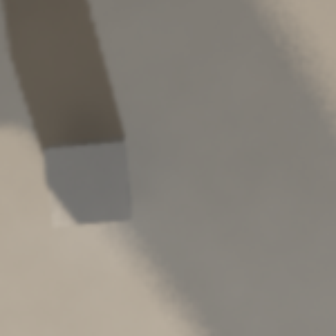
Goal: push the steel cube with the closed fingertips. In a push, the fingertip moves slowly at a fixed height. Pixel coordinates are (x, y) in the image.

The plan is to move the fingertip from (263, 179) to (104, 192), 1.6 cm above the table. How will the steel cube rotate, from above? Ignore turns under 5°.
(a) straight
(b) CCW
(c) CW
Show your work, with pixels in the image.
In the image, it goes mostly left.
The center of mass is at (90, 179).
The push's line passes below the center of mass.
Pushing left, below the center of mass, turns it clockwise.
Answer: c
